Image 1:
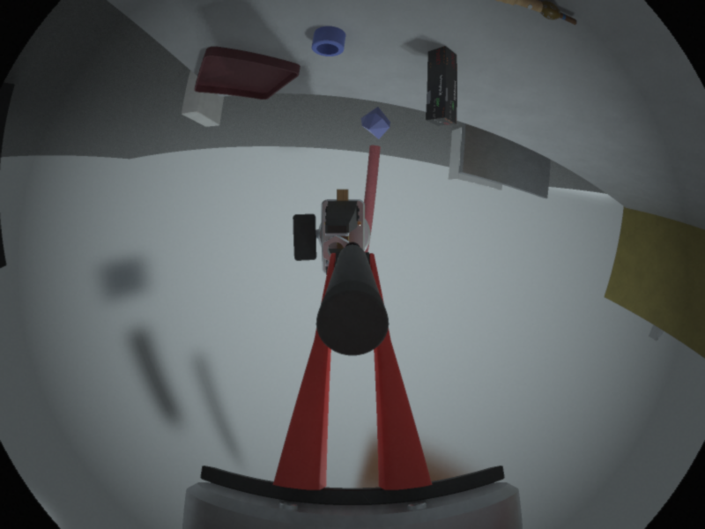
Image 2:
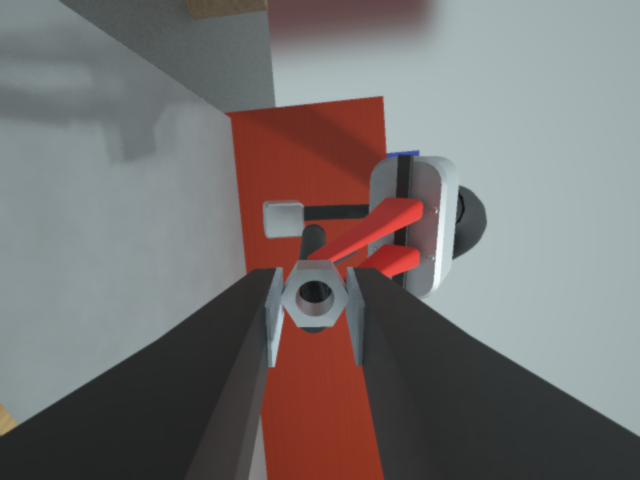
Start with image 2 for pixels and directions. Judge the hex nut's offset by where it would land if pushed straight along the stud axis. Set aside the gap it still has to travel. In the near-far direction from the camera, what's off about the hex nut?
It's too near the camera.
